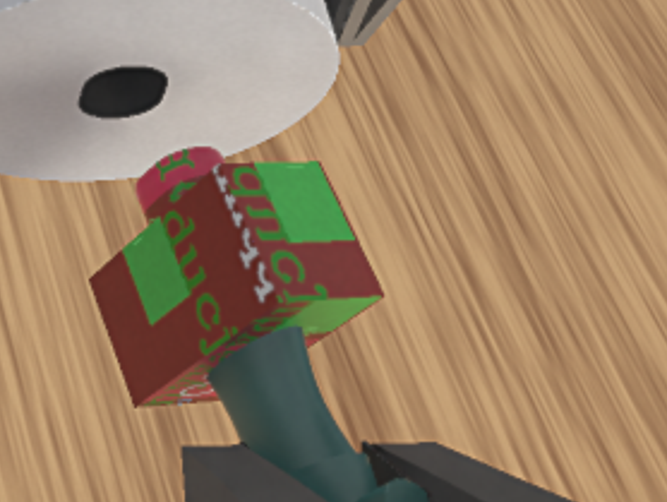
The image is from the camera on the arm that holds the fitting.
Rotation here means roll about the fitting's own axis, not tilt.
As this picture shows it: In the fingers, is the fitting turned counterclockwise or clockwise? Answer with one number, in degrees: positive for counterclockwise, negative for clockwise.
-21
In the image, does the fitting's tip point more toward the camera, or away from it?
away
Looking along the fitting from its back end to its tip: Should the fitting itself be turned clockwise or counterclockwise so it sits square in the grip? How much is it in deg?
counterclockwise, 21°
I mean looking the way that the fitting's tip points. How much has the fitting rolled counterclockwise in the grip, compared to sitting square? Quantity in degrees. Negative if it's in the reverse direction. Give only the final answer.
-21
